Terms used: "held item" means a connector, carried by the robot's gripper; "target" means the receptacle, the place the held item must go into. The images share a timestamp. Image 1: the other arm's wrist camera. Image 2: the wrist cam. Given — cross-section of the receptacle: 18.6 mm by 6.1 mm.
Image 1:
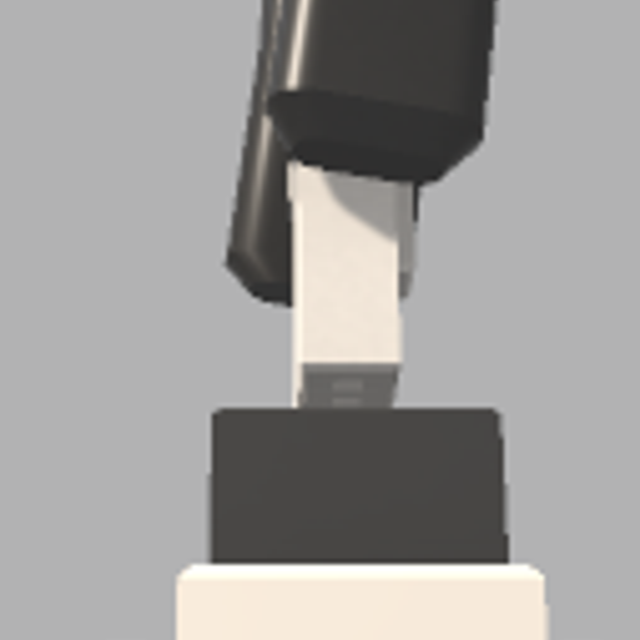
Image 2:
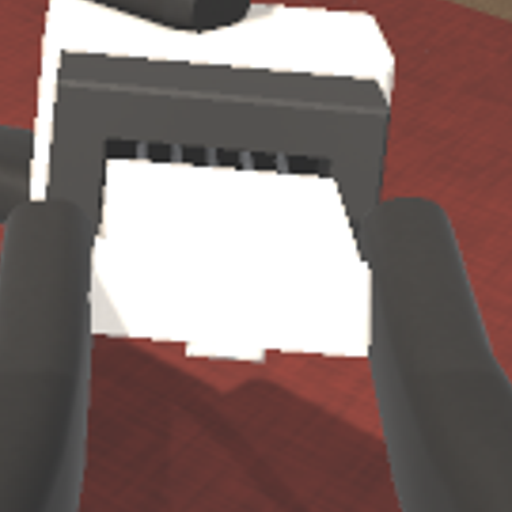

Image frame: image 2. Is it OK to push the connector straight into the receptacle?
Yes. It's lined up and straight, so guide it straight in.
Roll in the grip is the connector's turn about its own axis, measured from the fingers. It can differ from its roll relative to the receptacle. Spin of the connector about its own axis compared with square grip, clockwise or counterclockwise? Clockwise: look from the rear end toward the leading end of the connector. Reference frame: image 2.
clockwise
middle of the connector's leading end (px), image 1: (345, 417)
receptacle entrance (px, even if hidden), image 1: (347, 477)
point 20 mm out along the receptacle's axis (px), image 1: (341, 156)
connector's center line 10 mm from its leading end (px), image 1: (342, 255)
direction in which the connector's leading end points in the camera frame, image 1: [0.00, 0.88, -0.47]
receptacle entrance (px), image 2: (215, 184)
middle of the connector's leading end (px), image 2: (217, 200)
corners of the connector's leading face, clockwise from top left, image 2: (107, 156), (333, 177), (325, 243), (101, 223)
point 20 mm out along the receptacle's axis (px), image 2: (229, 295)
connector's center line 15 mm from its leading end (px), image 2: (228, 284)
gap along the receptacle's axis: 3.5 mm
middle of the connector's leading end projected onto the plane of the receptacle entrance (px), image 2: (215, 183)
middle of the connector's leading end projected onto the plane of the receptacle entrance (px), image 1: (346, 477)
